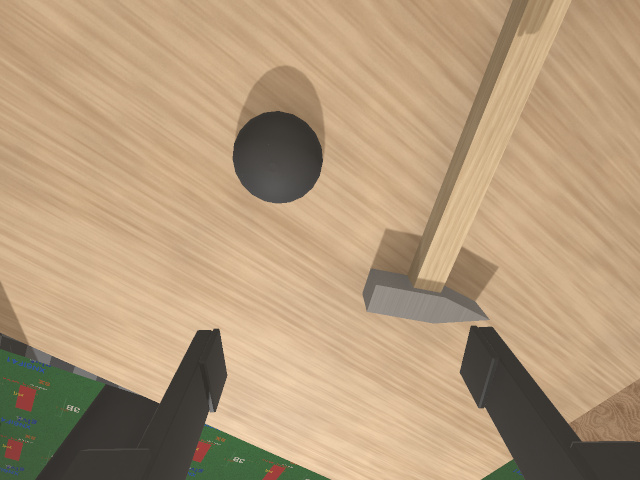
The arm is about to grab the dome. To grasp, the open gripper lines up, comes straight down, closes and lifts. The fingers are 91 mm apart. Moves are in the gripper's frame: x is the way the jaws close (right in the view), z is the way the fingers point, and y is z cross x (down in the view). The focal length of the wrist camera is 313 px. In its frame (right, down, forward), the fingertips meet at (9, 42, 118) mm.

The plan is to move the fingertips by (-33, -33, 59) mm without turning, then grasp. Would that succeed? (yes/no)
no

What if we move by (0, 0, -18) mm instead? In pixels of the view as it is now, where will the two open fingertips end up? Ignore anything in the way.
(209, 392) and (487, 388)

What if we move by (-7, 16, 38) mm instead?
(234, 321) and (413, 319)

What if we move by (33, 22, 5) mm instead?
(311, 382) and (527, 379)
